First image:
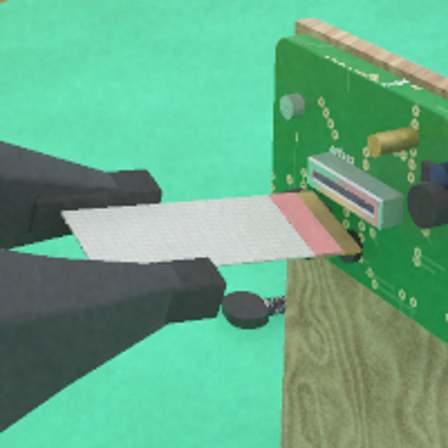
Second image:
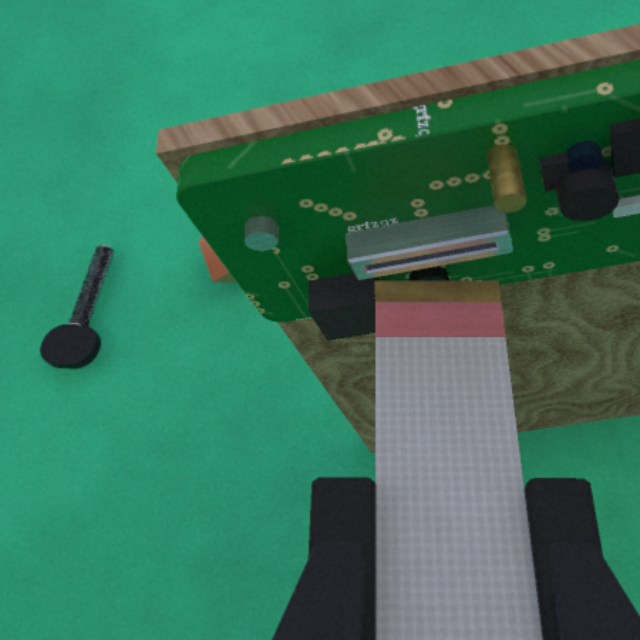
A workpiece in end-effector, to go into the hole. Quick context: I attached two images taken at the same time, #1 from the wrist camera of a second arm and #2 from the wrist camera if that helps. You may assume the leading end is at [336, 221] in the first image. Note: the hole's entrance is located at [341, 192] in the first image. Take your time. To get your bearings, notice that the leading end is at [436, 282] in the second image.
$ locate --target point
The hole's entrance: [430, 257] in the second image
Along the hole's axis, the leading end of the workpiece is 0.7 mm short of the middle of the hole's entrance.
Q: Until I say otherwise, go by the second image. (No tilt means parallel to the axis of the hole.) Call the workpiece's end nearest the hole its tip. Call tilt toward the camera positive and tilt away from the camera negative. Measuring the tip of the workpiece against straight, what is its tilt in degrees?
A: -7°
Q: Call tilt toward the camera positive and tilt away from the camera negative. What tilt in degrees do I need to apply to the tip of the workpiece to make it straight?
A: +7°
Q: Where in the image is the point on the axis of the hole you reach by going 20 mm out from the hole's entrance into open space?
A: [445, 385]
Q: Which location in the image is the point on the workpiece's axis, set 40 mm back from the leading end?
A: [453, 547]
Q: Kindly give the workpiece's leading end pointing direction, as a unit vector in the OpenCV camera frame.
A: [0.01, -0.74, 0.67]
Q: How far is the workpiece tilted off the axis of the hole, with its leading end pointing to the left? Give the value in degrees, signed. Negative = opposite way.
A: -2
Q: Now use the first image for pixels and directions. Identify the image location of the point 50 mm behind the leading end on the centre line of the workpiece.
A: [90, 243]
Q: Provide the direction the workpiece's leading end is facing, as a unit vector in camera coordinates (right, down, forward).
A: [0.90, -0.07, 0.44]
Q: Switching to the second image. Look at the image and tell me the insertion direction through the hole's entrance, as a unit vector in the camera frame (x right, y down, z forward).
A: [-0.05, -0.81, 0.58]
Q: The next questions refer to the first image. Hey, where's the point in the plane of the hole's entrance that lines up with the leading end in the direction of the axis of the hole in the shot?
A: [339, 220]
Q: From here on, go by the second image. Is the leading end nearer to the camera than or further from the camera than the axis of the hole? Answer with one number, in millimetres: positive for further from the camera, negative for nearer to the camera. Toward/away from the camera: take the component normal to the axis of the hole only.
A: 6
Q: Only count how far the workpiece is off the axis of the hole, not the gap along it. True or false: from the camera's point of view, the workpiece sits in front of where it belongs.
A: False
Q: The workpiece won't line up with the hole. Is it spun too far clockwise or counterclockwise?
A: It's spun 14° too far clockwise.
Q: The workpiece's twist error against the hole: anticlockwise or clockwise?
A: The twist error is clockwise.
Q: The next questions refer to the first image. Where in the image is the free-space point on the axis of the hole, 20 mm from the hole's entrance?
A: [248, 214]
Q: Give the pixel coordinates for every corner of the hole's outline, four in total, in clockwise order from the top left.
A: [312, 170], [373, 207], [372, 215], [312, 178]
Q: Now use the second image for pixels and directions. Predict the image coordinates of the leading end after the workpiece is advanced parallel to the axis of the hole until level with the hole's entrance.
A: [436, 278]
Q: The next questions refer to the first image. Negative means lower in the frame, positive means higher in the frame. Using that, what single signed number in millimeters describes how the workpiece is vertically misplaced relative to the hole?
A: -5 mm
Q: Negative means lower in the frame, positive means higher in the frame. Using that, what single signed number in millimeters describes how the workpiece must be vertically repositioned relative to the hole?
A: +5 mm
